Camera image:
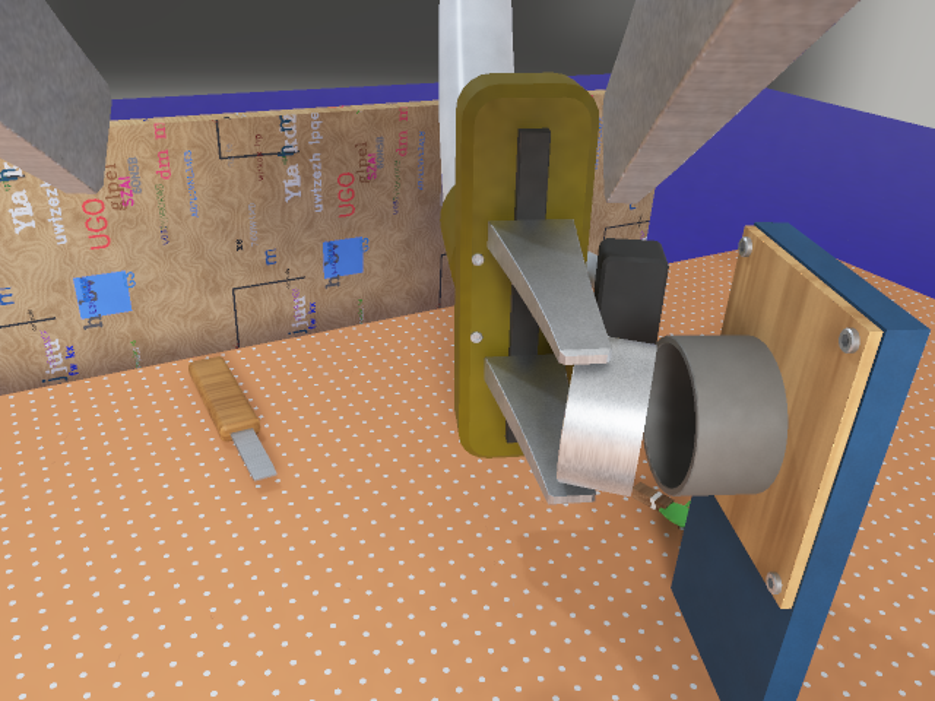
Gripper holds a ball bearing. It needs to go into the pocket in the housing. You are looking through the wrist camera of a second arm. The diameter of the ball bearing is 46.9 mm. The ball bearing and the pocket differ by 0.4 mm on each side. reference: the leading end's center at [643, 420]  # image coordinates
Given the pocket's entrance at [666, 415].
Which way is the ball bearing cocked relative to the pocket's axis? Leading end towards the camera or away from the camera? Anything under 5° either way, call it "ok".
towards

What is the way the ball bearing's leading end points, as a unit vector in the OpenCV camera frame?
[0.96, 0.17, -0.21]

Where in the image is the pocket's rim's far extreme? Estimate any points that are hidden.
[643, 415]

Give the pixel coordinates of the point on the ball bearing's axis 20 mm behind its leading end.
[578, 408]

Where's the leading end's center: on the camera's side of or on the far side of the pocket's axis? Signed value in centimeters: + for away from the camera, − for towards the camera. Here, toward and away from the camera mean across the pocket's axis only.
-1.97

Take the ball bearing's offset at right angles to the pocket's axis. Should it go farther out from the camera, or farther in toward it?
Farther out from the camera, 19.7 mm.

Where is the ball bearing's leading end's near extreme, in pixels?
[646, 415]

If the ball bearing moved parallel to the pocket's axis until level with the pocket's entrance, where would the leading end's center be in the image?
[689, 419]

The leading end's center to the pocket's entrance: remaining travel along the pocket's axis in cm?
1.47 cm

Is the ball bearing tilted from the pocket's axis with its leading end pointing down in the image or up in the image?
down

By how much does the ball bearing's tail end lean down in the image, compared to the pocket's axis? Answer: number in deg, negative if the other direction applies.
-12

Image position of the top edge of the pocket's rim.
[663, 343]
